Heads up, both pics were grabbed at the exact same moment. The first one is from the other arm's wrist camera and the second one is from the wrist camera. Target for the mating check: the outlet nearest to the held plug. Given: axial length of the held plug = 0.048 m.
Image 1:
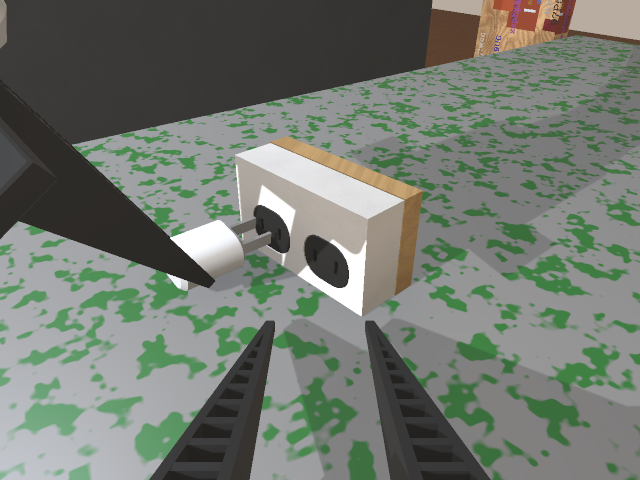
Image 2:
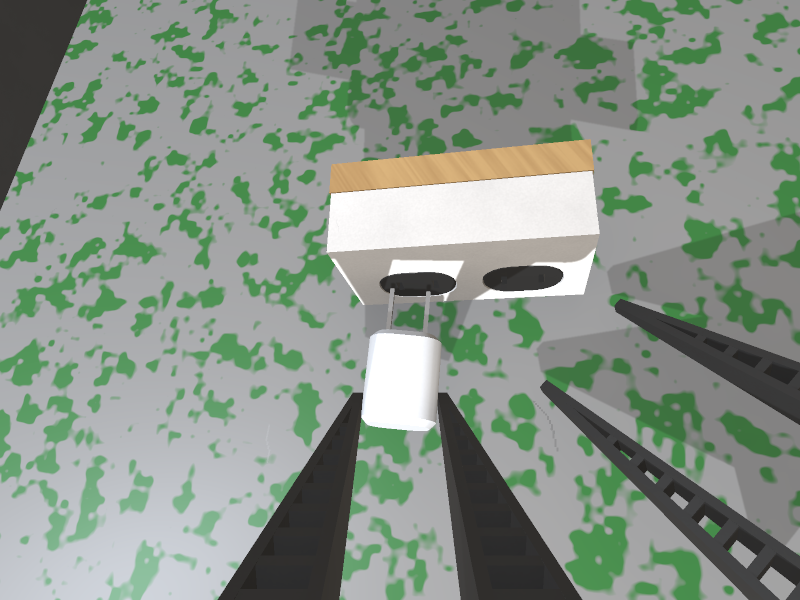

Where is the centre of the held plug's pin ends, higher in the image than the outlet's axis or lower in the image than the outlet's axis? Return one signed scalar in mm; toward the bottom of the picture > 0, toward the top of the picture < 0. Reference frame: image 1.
-1.7
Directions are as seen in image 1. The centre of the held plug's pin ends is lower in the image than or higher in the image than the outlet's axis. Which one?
higher
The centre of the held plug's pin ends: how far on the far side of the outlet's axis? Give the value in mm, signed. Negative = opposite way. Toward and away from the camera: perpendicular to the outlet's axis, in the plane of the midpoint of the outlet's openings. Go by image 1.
2.2
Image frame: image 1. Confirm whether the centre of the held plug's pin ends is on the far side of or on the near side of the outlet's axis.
far side
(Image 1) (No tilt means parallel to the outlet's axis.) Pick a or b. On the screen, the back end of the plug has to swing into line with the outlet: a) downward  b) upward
a
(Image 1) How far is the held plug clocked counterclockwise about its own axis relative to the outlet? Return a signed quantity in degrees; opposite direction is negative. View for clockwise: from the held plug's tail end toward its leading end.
-11
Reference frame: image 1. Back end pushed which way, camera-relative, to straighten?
Toward the camera.
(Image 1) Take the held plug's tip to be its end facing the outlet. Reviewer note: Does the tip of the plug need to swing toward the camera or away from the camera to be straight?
The tip needs to swing 4° away from the camera.
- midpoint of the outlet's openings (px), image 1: (270, 229)
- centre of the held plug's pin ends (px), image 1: (263, 229)
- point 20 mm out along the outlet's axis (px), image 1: (236, 245)
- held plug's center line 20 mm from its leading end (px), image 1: (226, 244)
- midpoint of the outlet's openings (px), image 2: (418, 285)
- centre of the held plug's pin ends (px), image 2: (410, 292)
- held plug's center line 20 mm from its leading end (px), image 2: (405, 346)
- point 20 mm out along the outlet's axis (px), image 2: (417, 338)
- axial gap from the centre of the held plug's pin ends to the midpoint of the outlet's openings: 2.6 mm
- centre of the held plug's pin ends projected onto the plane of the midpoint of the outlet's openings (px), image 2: (410, 285)
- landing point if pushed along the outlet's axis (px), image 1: (267, 227)
